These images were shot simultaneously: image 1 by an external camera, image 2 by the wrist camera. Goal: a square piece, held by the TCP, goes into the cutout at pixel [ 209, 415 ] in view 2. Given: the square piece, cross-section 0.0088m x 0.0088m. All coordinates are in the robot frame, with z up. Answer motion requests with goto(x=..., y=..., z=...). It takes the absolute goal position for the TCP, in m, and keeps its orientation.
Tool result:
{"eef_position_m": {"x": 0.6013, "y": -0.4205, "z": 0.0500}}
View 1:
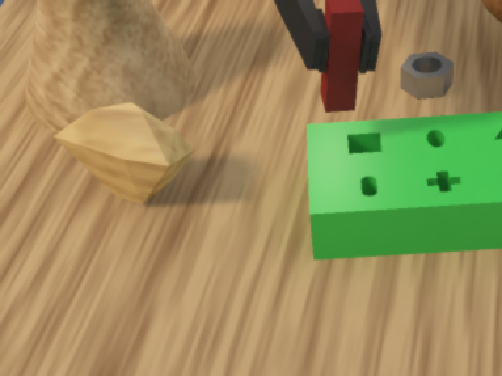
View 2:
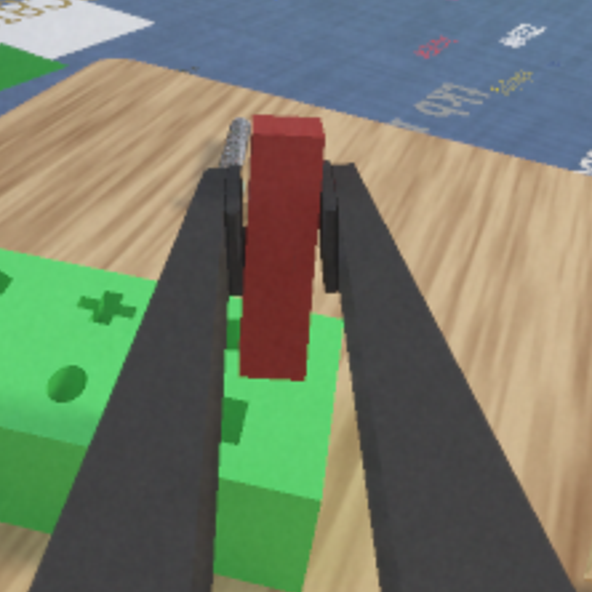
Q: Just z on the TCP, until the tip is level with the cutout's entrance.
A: goto(x=0.6013, y=-0.4205, z=0.0369)
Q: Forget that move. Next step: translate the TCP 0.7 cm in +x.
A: goto(x=0.6083, y=-0.4205, z=0.0500)
